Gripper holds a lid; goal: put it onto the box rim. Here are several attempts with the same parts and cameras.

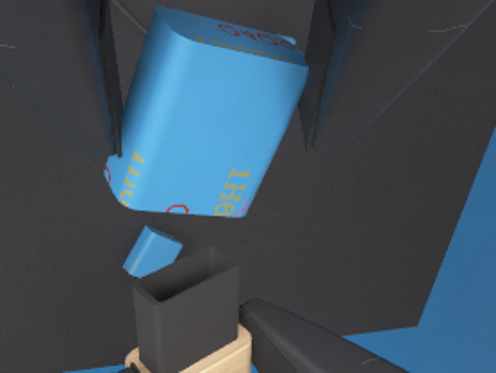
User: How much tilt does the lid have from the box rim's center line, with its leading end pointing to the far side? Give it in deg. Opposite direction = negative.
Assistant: -2

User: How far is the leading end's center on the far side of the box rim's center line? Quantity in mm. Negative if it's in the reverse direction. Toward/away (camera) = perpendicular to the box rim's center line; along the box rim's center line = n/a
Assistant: -2.9

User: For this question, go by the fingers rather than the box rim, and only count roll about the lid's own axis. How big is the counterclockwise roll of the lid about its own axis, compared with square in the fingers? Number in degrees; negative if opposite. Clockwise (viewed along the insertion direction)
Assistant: 21
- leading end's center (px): (176, 193)
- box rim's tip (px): (187, 273)
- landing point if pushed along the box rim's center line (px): (180, 281)

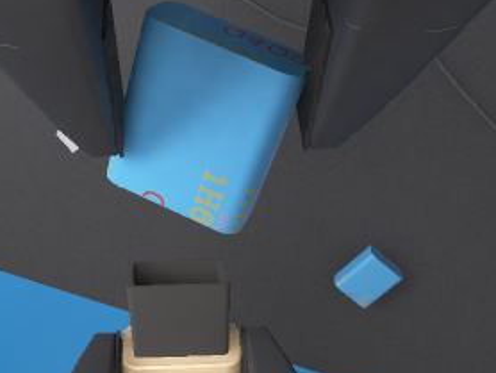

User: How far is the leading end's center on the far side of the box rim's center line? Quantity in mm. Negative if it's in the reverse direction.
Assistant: -10.1

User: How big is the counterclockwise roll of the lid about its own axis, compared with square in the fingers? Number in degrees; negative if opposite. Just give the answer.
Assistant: -22
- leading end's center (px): (179, 193)
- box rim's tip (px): (178, 272)
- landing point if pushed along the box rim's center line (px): (183, 298)

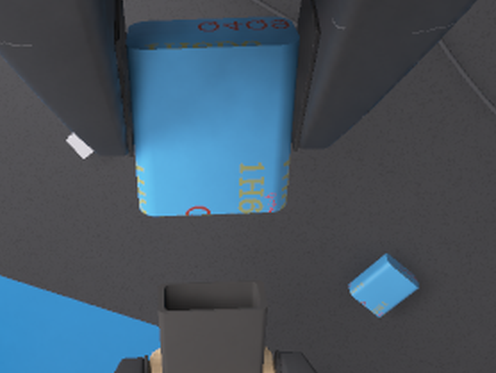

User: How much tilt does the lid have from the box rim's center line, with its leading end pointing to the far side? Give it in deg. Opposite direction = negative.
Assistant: 0

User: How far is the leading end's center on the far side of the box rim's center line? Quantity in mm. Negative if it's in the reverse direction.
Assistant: 0.0

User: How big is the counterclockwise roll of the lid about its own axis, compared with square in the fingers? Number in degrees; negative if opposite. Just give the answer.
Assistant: 0
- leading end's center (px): (211, 195)
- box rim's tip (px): (211, 295)
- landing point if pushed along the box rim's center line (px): (211, 295)

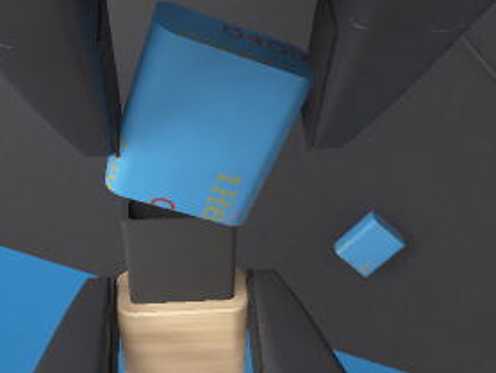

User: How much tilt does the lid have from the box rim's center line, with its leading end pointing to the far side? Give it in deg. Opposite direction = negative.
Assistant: 1

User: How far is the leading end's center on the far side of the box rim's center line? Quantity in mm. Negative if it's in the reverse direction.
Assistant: -6.5

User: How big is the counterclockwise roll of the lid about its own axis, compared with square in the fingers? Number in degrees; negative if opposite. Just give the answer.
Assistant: 0
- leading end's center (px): (175, 191)
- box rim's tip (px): (178, 205)
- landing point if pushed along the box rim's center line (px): (177, 222)

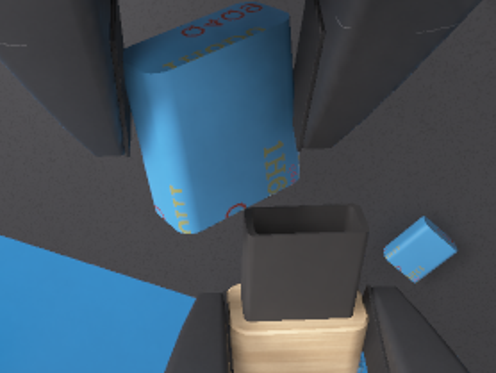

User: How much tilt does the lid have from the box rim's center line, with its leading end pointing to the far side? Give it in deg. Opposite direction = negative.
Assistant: 2

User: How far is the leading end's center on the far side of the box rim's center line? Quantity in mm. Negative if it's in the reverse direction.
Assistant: 0.0

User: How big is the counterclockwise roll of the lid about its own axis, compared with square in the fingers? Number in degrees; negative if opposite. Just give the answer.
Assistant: 30
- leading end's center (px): (228, 192)
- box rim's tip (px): (305, 219)
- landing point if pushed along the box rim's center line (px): (227, 215)

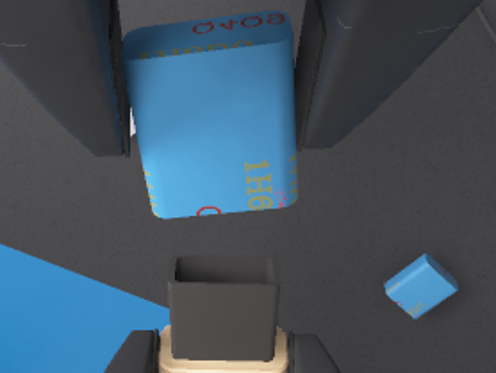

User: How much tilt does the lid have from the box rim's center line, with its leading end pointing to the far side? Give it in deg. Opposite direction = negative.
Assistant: 3

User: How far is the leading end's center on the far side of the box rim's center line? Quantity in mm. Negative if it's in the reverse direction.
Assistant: -0.2

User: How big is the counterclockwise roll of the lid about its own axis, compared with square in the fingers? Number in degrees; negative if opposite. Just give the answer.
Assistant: -3
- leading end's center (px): (224, 192)
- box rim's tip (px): (224, 269)
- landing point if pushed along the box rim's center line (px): (223, 270)

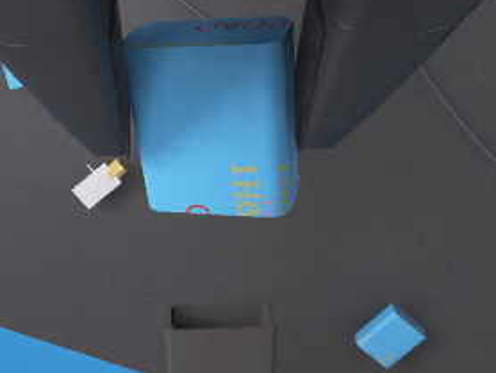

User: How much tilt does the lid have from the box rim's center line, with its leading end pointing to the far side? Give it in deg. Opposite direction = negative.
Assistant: 4

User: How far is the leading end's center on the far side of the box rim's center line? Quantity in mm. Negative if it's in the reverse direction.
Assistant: 1.8

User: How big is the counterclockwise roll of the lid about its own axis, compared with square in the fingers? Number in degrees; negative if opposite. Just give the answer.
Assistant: -19
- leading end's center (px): (223, 196)
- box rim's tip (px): (220, 315)
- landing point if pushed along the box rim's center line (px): (223, 310)

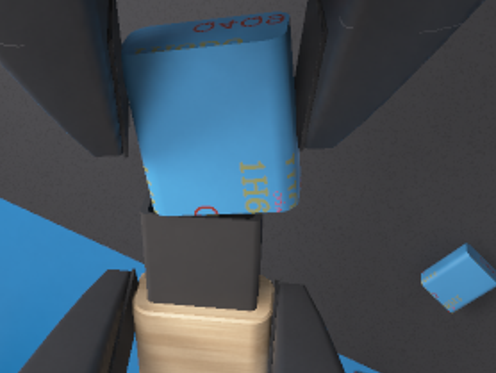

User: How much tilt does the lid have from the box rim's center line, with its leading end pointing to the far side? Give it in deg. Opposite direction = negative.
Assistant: -1

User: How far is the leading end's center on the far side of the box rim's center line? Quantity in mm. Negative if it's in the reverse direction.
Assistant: -0.3

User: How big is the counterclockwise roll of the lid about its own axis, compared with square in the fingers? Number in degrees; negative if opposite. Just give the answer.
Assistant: -13
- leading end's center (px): (227, 195)
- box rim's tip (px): (202, 203)
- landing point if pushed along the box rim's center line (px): (227, 204)
